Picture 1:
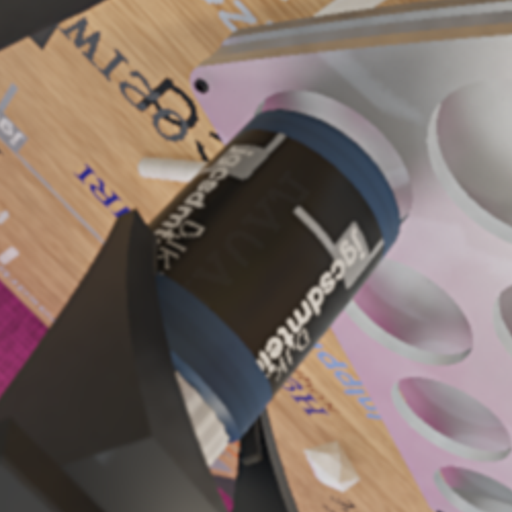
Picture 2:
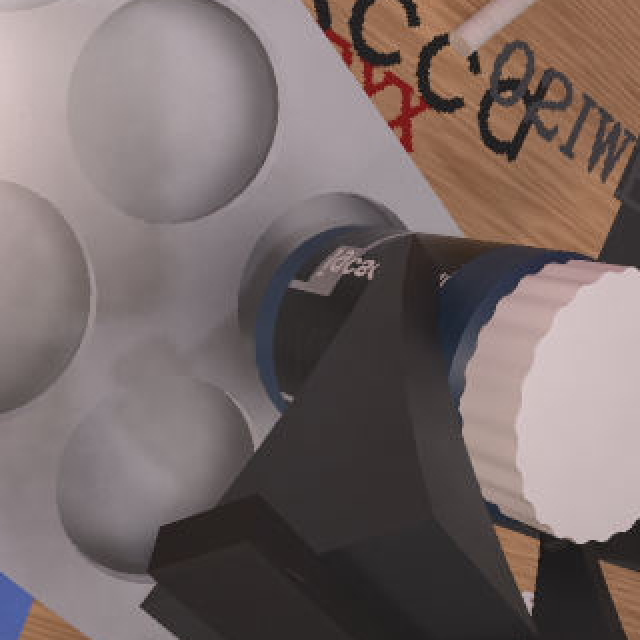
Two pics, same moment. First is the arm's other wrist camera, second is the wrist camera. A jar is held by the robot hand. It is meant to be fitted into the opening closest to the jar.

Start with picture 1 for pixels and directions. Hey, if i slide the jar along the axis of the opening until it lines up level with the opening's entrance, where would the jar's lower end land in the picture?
x=340, y=158
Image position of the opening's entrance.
x=329, y=166
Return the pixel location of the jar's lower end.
x=324, y=179
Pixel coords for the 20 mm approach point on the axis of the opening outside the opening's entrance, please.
x=287, y=219
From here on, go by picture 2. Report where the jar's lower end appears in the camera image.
x=345, y=331
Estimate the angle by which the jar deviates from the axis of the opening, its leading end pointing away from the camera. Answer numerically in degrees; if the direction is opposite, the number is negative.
-2
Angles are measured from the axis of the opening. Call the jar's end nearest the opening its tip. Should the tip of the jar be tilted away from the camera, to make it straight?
Yes
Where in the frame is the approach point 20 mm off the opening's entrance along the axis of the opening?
x=384, y=317
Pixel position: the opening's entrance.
x=335, y=299
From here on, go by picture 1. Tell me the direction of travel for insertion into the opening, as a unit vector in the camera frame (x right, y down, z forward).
[0.61, -0.69, 0.40]
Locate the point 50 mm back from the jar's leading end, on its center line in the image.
x=191, y=330
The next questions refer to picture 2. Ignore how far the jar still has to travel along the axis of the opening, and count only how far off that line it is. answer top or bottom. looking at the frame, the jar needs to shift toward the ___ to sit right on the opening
top
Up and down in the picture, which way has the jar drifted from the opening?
Down
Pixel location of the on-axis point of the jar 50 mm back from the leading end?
x=503, y=376
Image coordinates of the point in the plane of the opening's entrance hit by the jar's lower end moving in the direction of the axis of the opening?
x=327, y=323
